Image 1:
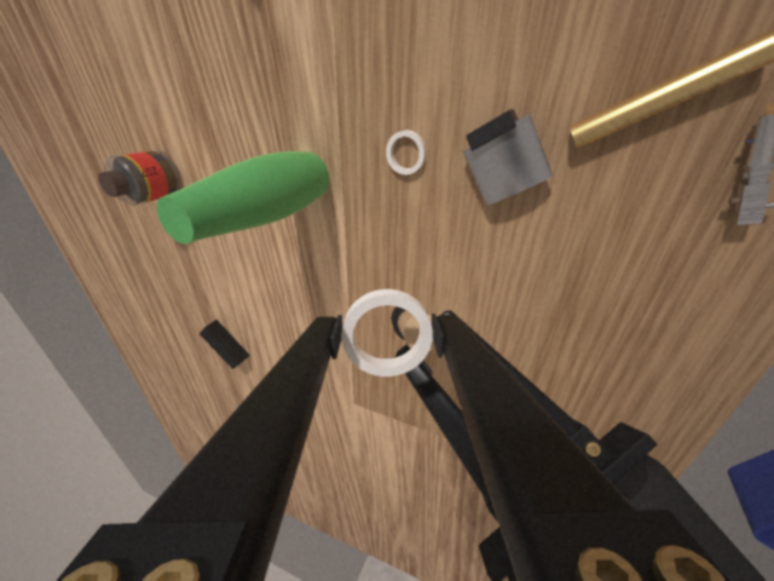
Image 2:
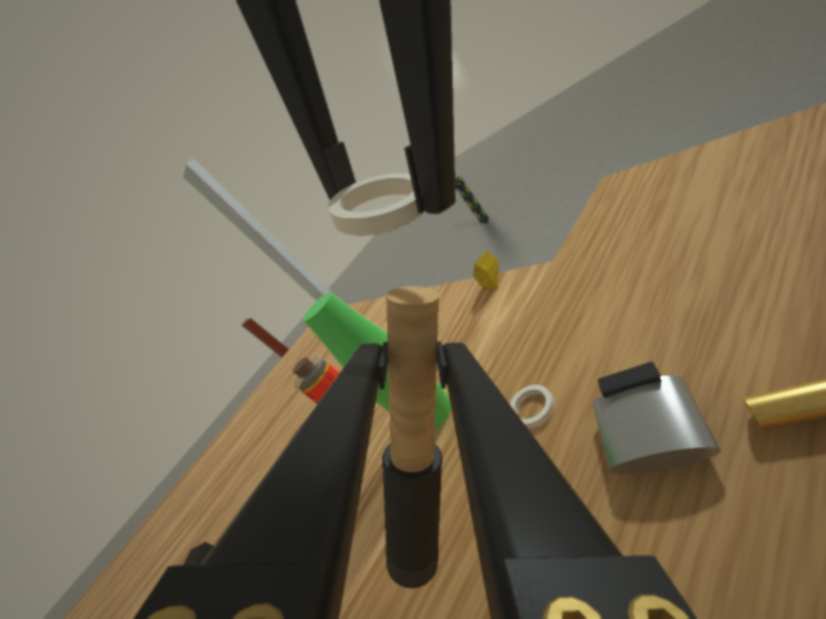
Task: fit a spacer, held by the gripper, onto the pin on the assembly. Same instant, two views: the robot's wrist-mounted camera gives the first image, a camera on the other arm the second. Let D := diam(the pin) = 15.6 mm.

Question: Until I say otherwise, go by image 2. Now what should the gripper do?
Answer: Swing the spacer's rear end 13° to the right and 17° away from the viewer, pivoting on its leading end. Shift the spacer 9 mm to the right and 12 mm toward the viewer. Then push it straight on.
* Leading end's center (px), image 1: (386, 330)
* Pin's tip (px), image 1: (422, 332)
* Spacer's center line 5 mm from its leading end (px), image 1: (387, 336)
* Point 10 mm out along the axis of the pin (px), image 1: (425, 335)
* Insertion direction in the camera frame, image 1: [-0.02, 0.01, 1.00]
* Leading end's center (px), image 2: (381, 211)
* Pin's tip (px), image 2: (412, 294)
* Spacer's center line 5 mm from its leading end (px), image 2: (377, 195)
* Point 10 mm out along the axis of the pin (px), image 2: (412, 261)
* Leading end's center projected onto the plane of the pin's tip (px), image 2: (383, 282)
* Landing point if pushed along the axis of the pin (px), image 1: (386, 325)
